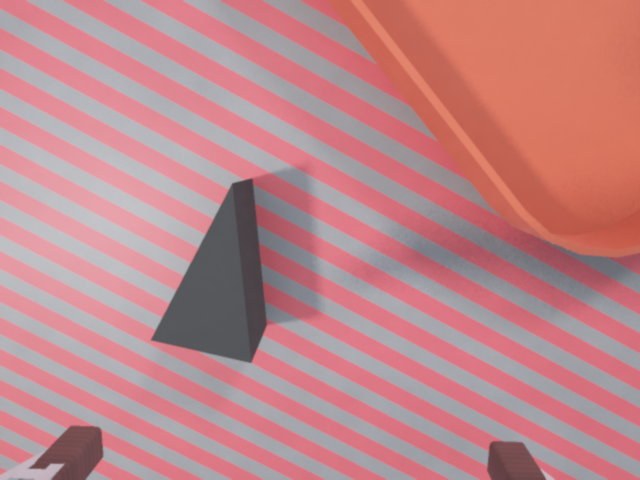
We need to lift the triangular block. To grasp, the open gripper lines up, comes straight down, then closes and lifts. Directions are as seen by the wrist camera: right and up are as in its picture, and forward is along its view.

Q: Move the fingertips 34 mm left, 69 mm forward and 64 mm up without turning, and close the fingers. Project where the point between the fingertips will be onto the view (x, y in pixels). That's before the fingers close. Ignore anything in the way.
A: [222, 219]

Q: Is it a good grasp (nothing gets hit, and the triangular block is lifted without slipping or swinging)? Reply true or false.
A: true
